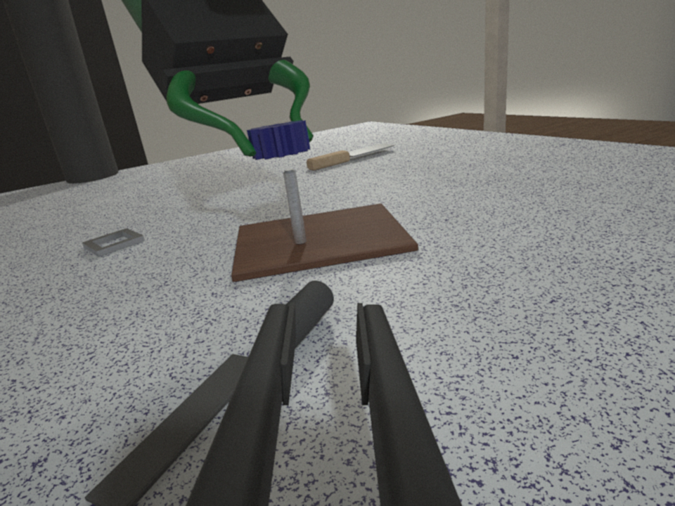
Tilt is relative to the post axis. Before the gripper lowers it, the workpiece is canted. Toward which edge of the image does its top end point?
Left
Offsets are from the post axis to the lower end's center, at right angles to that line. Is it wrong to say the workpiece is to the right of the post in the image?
Yes
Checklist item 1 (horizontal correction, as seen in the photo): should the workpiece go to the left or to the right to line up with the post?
Right
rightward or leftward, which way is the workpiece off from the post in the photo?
leftward
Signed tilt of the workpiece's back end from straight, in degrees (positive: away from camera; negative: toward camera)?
+3°
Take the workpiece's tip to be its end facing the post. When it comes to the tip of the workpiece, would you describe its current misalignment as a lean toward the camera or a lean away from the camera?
Toward
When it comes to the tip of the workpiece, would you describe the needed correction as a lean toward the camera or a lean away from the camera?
Away
